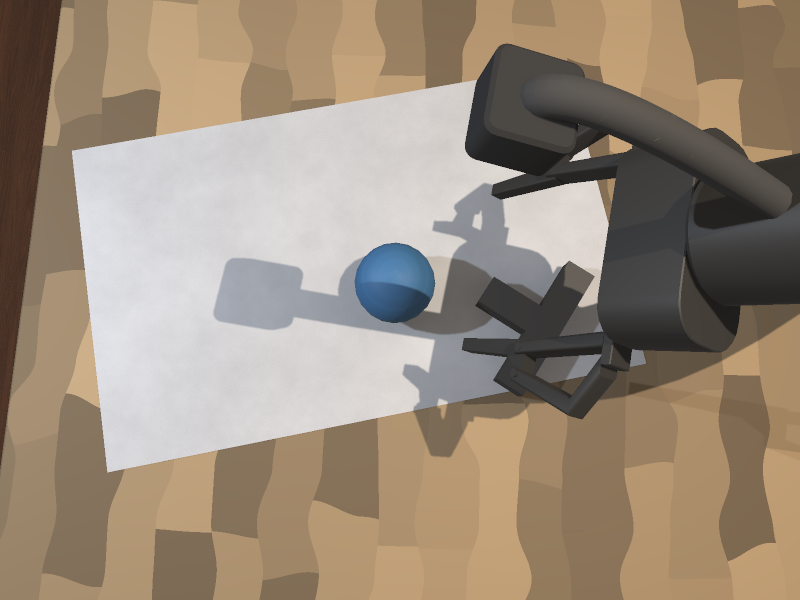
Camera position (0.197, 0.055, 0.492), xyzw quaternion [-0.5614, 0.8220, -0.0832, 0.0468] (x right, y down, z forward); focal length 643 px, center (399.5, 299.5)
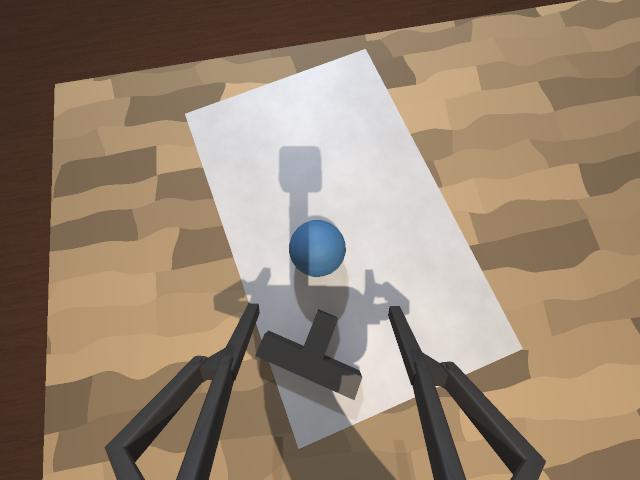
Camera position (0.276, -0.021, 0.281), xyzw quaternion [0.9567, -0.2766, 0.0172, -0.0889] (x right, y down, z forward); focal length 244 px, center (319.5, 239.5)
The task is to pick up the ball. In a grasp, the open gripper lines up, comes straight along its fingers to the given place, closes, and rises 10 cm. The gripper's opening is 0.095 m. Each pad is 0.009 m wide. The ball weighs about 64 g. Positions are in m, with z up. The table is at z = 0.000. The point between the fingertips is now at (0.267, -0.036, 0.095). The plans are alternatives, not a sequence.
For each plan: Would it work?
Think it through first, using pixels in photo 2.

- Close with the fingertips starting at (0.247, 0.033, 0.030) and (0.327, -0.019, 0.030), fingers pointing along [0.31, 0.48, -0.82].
Open fingertips: (272, 254) and (364, 256)
Their height above the table: 0.030 m
Way in: clear.
The fingers overlap it by 0.025 m from their tips.
Width at the pads: 0.057 m
Once gripped, the pads press on it about 15° from head-on.
Weight: about 64 g
Center of mass: (317, 248)
The pads can hold that.
Answer: Yes.

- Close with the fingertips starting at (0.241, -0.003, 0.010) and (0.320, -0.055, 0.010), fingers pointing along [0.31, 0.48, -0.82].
Open fingertips: (287, 287) and (374, 289)
Their height above the table: 0.010 m
Way in: clear.
Between the pads: nothing. They close 0.012 m to the side of it.
Answer: No.

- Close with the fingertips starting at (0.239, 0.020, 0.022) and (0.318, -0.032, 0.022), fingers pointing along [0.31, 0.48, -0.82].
Open fingertips: (273, 270) and (363, 271)
Their height above the table: 0.022 m
Way in: clear.
The fingers overlap it by 0.015 m from their tips.
They only catch its edge, so the first finger pushes it aside.
Answer: No.

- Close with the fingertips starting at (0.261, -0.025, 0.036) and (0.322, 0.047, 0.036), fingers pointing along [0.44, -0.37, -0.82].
Open fingertips: (312, 296) and (326, 204)
Their height above the table: 0.036 m
Way in: clear.
The fingers overlap it by 0.025 m from their tips.
Width at the pads: 0.057 m
Once gripped, the pads press on it about 15° from head-on.
Weight: about 64 g
Center of mass: (317, 248)
The pads can hold that.
Answer: Yes.

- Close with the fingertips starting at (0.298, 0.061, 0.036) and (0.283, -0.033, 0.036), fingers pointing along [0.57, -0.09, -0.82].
Open fingertips: (299, 206) and (336, 291)
Their height above the table: 0.036 m
Way in: clear.
The fingers overlap it by 0.024 m from their tips.
Width at the pads: 0.056 m
Once gripped, the pads press on it about 15° from head-on.
Weight: about 64 g
Center of mass: (317, 248)
The pads can hold that.
Answer: Yes.

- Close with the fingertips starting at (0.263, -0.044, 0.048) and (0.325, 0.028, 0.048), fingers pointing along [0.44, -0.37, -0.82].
Open fingertips: (325, 313) and (338, 214)
Their height above the table: 0.048 m
Way in: clear.
The fingers overlap it by 0.016 m from their tips.
They meet a corner or a slope.
That's too steep for friction to hold.
Answer: No.
